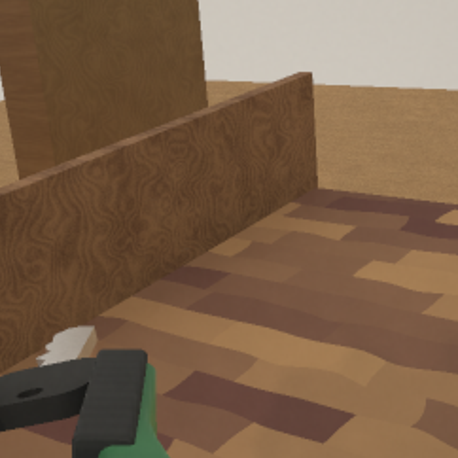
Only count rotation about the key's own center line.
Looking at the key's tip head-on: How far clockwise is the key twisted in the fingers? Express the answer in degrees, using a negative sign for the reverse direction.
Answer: 12

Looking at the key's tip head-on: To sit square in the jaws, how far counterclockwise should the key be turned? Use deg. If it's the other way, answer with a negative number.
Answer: 12

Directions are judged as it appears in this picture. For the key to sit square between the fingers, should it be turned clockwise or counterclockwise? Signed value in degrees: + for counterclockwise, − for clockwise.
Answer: -12

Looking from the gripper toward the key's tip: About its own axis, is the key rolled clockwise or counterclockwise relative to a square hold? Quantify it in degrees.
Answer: counterclockwise, 12°
